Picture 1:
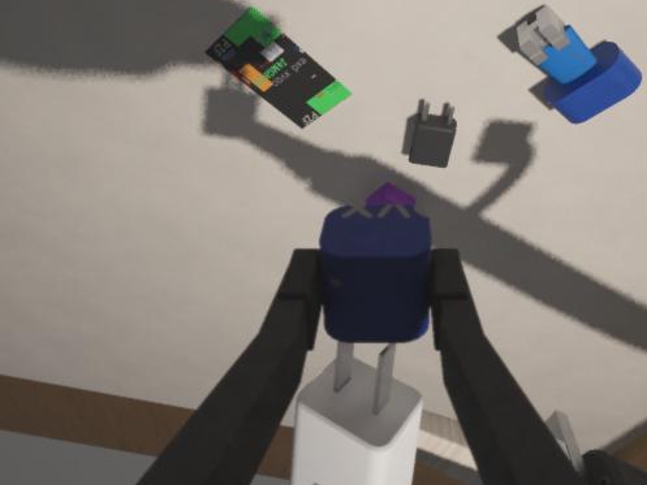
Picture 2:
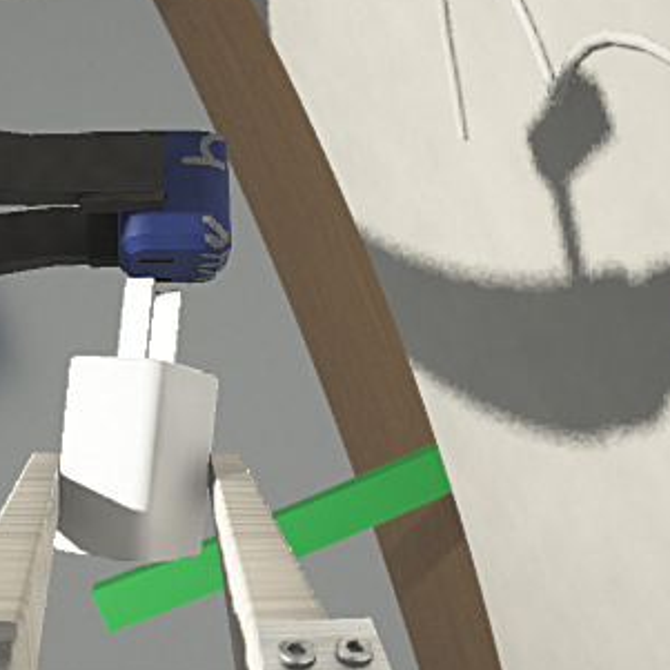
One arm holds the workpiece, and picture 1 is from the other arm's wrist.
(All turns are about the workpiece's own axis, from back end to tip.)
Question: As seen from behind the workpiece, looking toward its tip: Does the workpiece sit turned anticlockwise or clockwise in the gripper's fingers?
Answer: Anticlockwise

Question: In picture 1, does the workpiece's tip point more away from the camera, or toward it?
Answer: Toward

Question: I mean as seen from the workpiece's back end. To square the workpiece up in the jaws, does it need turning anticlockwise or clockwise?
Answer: Clockwise
